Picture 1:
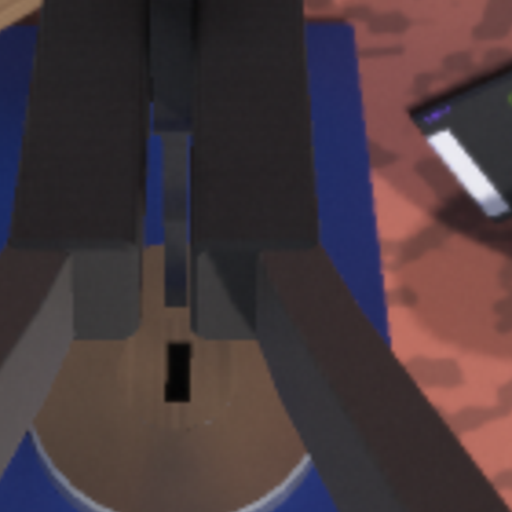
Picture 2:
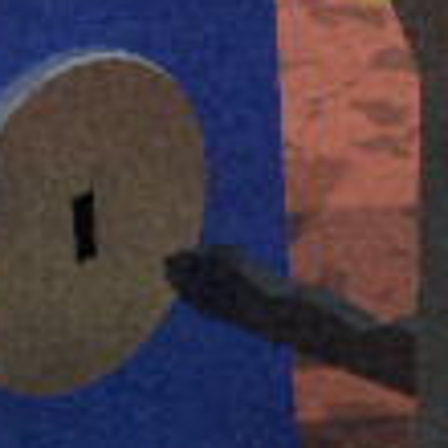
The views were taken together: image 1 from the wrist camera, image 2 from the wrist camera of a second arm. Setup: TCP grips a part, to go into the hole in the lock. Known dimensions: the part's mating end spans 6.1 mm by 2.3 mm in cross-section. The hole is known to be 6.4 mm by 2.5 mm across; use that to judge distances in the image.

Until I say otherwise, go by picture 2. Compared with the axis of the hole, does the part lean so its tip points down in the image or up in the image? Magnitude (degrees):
down, 0.3°

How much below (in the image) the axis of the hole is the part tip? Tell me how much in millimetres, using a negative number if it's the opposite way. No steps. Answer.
0.0

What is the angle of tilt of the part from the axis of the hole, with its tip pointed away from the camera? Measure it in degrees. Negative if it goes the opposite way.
0.2

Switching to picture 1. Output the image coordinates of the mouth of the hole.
(178, 371)

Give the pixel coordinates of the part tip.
(177, 299)

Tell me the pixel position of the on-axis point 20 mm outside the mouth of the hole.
(177, 234)

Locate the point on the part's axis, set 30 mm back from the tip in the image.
(174, 74)

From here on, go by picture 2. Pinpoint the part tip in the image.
(173, 262)

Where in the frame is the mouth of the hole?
(84, 227)

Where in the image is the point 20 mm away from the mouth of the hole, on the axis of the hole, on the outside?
(254, 294)

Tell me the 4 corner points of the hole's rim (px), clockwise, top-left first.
(71, 198), (92, 188), (97, 255), (76, 265)

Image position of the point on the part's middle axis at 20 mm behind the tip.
(353, 331)

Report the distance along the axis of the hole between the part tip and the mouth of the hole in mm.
10.7 mm

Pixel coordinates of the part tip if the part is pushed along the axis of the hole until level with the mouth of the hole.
(84, 227)

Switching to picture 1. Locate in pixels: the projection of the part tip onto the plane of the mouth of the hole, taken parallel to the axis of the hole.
(177, 370)
